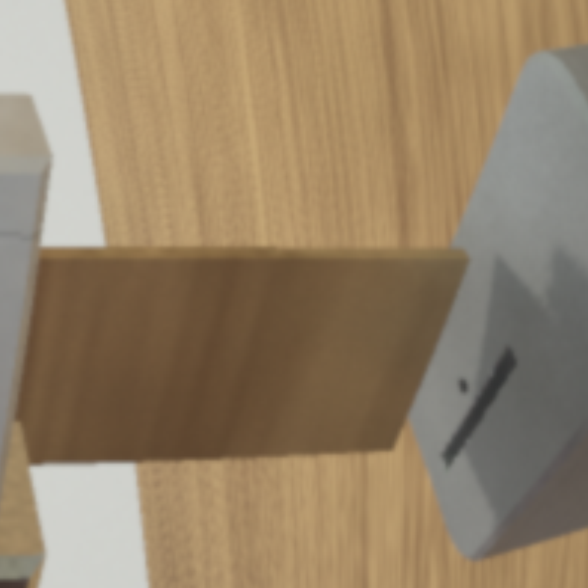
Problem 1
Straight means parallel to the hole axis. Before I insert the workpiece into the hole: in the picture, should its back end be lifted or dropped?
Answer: Dropped
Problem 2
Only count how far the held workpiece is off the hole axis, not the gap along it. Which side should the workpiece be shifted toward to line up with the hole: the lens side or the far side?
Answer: the far side
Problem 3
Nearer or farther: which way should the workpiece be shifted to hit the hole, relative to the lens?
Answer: Farther
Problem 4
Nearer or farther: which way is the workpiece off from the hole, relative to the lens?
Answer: Nearer
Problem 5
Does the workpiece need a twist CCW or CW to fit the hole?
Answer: It needs a 19° twist CW.
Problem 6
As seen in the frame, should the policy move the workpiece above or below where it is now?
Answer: Below
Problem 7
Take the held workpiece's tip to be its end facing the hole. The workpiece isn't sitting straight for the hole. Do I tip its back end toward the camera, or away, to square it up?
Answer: Away
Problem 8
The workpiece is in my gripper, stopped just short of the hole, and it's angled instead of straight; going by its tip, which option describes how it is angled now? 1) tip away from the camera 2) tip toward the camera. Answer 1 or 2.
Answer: 1
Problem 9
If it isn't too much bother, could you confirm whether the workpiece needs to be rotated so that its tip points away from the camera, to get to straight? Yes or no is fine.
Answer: No
